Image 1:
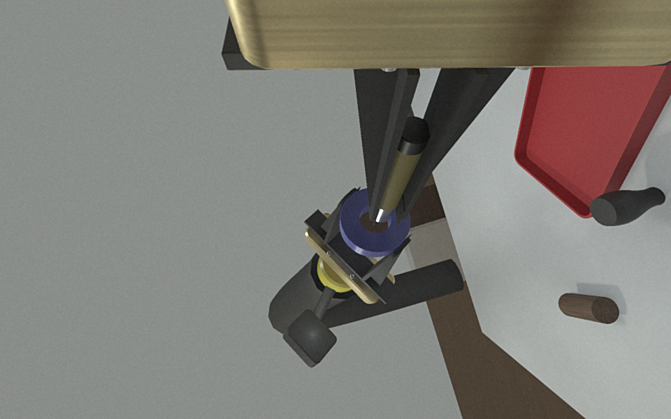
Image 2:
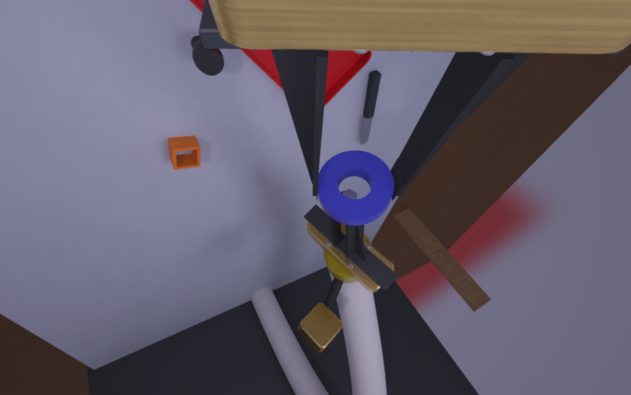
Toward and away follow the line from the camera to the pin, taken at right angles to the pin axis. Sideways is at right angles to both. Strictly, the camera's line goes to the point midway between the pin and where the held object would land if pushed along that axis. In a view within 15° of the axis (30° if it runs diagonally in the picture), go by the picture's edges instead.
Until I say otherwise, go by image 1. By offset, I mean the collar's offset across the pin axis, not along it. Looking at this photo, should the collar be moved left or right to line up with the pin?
It should be moved right.
